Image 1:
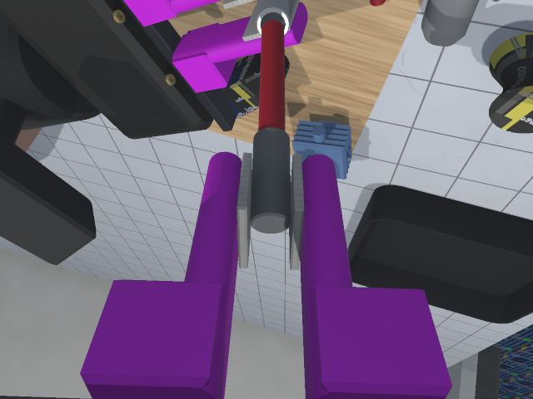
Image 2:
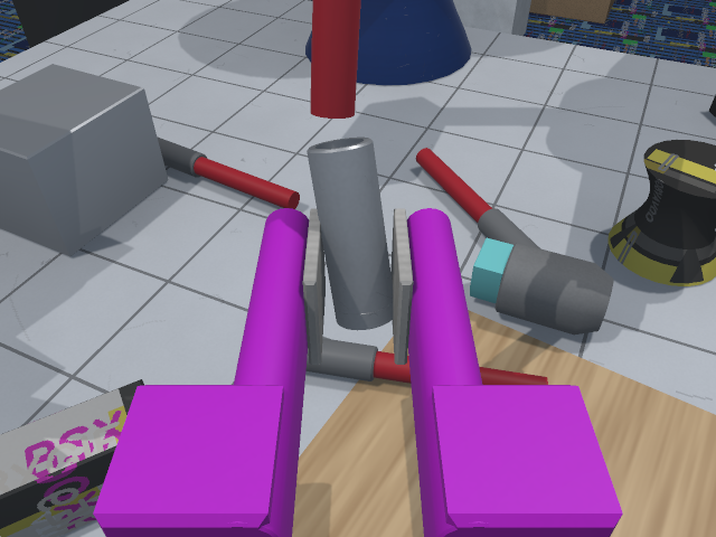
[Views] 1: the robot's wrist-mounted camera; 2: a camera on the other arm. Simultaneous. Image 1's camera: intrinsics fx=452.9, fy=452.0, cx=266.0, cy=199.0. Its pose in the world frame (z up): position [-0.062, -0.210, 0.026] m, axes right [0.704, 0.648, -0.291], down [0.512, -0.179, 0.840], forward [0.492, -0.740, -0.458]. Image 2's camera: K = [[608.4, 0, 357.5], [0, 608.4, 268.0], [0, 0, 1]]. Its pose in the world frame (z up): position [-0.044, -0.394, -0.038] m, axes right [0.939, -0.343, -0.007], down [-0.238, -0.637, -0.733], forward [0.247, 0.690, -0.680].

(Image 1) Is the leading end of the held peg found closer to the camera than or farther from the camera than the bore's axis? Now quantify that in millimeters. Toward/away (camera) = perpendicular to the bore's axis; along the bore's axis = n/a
0.4 mm closer
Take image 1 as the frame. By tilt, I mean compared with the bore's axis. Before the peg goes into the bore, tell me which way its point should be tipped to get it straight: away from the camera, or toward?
Away
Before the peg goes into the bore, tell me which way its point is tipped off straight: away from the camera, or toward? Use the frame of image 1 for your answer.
Toward
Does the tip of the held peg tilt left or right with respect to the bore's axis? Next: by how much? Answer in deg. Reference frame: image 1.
1 degree right
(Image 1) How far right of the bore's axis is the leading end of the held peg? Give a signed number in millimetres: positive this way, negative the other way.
0.0
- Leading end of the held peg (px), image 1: [273, 29]
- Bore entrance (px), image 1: [272, 24]
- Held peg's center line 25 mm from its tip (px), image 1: [272, 84]
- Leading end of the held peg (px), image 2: [332, 113]
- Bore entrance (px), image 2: [339, 143]
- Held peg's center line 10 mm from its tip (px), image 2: [334, 49]
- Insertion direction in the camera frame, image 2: [0.14, 0.93, 0.34]
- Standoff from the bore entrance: 5.0 mm
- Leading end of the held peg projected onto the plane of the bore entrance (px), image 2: [337, 143]
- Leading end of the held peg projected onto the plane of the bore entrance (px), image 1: [273, 23]
